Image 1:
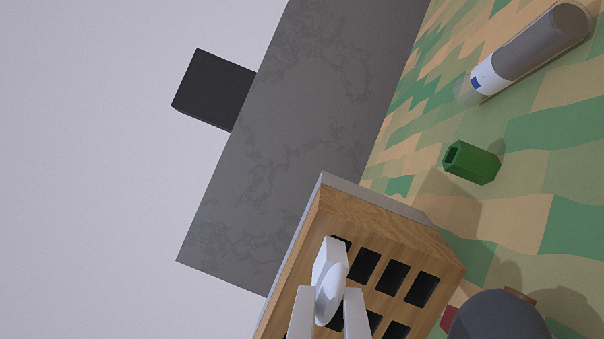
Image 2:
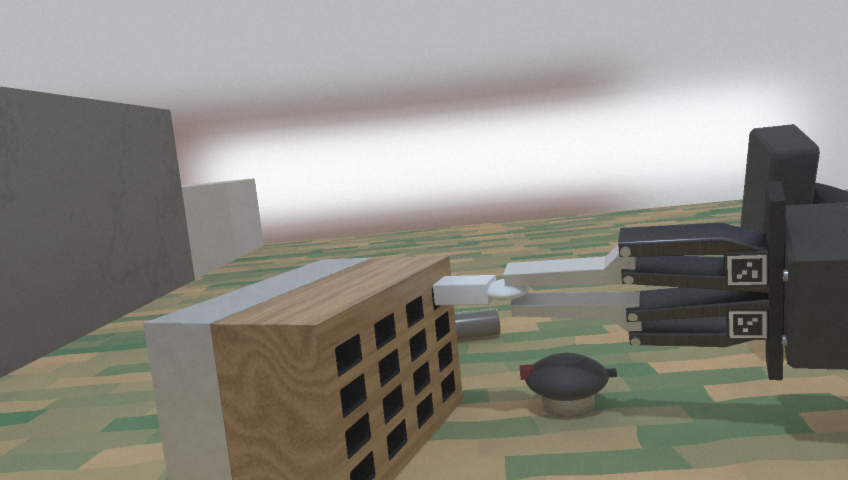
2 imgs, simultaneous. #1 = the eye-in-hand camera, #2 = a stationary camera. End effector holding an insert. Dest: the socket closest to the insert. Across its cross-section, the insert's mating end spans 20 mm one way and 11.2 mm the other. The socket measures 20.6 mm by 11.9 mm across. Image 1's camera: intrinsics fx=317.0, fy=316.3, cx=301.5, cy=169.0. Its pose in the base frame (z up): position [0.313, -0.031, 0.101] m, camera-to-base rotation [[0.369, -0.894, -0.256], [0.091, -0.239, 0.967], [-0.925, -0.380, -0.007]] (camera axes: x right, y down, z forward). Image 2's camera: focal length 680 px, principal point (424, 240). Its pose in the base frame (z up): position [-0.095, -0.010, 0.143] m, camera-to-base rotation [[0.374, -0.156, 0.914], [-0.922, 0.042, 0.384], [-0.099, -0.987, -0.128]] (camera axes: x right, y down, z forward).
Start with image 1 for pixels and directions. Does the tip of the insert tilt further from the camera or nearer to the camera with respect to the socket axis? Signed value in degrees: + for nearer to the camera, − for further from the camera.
-2
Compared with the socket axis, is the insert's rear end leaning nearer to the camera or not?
Yes
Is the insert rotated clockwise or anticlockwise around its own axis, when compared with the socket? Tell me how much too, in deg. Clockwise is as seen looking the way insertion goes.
Anticlockwise, 2°
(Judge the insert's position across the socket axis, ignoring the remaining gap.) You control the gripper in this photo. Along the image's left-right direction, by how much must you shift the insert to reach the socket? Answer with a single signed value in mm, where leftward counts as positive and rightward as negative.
-3.0 mm
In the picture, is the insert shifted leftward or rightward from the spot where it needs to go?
It's shifted leftward.
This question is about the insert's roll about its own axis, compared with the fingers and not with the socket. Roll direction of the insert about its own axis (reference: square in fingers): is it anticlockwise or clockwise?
Clockwise
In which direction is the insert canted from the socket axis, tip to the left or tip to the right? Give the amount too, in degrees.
Left, 1°
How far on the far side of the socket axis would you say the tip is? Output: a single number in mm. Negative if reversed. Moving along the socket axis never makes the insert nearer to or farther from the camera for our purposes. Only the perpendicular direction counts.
-0.3
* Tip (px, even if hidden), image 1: (328, 254)
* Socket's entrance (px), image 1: (334, 254)
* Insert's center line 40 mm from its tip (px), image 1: (330, 299)
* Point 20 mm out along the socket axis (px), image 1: (334, 275)
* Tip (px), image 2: (439, 290)
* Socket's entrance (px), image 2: (439, 295)
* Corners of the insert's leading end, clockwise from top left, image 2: (432, 285), (443, 276), (445, 295), (435, 305)
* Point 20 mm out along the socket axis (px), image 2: (475, 295)
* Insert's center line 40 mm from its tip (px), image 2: (513, 289)
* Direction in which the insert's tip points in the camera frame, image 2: [-0.94, 0.04, 0.34]
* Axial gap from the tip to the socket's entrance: 0.6 mm
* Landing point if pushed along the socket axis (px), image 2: (438, 290)
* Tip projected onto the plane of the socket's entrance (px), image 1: (328, 253)
